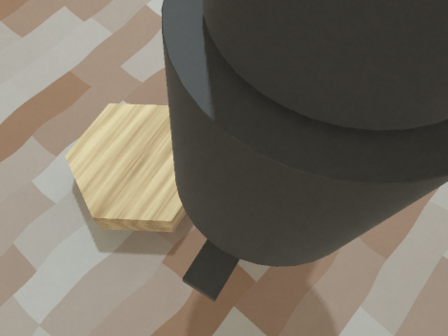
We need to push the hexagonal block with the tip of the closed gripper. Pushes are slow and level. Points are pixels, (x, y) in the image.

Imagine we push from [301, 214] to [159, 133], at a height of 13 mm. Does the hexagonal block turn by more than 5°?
Yes.
